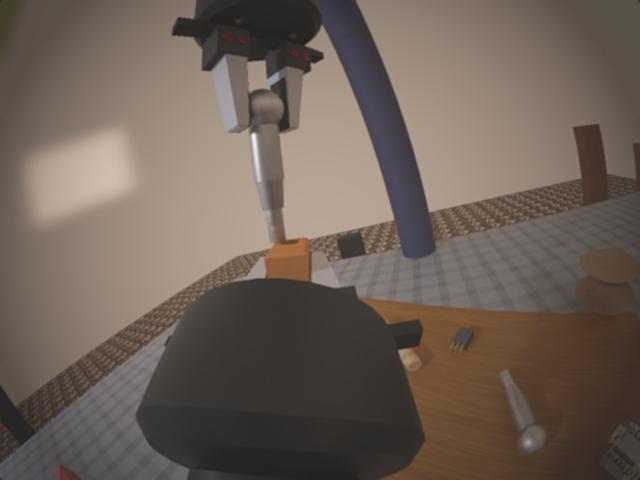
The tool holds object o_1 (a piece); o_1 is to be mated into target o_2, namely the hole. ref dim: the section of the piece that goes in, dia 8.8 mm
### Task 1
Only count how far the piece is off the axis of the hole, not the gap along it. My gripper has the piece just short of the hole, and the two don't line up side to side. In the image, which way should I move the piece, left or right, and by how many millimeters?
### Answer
Right, 5.9 mm
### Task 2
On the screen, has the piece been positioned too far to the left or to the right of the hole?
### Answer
It has been positioned too far to the left.
